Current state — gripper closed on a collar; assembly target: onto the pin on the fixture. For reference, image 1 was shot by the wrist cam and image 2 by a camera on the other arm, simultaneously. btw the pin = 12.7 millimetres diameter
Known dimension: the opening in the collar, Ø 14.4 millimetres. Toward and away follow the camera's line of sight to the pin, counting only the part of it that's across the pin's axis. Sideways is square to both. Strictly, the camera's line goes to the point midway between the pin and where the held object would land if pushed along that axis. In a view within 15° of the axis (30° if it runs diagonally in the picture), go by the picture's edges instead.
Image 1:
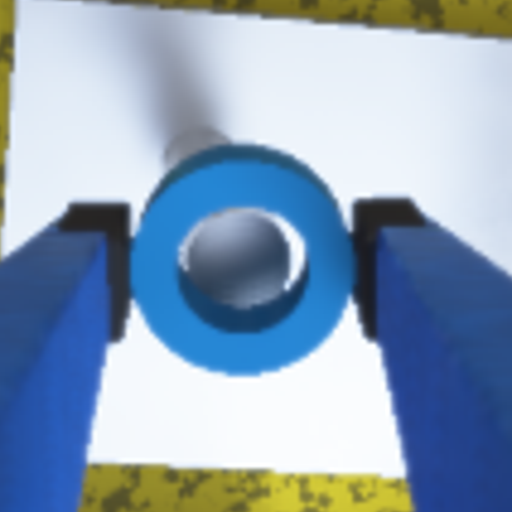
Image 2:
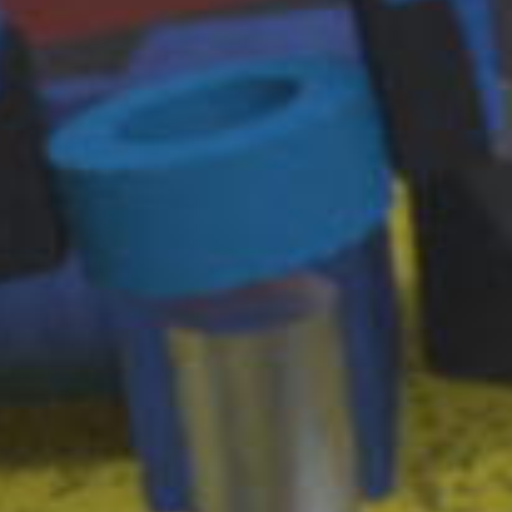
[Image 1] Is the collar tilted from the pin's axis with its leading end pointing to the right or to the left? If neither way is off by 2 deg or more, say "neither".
Right

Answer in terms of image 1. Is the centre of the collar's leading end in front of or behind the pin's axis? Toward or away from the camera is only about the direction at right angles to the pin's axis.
In front

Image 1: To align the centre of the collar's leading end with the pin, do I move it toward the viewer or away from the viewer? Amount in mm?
3.2 mm away
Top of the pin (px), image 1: (239, 263)
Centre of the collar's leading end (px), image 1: (242, 246)
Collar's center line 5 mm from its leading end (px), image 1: (242, 258)
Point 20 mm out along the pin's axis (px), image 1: (260, 316)
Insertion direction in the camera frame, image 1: [-0.13, -0.26, 0.96]
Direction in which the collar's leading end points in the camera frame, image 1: [-0.02, -0.27, 0.96]
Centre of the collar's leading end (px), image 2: (238, 230)
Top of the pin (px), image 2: (250, 302)
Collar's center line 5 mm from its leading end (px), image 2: (223, 169)
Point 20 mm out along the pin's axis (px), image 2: (214, 42)
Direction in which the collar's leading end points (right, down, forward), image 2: [0.22, 0.93, 0.30]
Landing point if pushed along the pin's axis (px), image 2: (246, 287)
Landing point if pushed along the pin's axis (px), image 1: (238, 236)

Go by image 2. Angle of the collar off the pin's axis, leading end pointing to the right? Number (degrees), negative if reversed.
+6

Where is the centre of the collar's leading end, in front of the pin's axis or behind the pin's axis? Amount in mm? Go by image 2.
3.3 mm behind
